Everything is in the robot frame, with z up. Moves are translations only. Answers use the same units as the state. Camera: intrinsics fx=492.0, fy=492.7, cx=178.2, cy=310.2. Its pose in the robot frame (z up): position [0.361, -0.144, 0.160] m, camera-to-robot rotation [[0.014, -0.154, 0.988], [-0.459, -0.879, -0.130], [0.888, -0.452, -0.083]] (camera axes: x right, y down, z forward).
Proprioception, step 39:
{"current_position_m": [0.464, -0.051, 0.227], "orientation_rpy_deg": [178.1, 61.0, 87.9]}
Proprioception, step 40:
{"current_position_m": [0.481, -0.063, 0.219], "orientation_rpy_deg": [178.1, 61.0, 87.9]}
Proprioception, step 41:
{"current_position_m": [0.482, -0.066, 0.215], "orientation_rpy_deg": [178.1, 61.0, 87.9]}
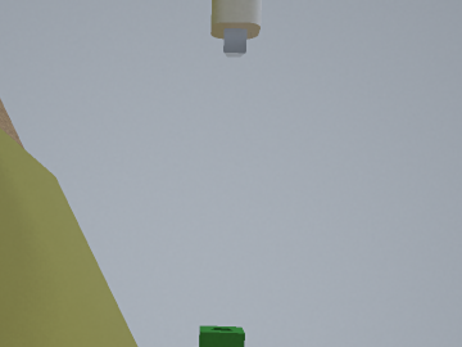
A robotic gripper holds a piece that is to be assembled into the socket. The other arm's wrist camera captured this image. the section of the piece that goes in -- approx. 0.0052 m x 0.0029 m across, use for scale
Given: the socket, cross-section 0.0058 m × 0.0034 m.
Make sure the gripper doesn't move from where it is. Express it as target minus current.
[0.000, 0.000, 0.000]
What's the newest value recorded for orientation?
[178.1, 61.0, 87.9]
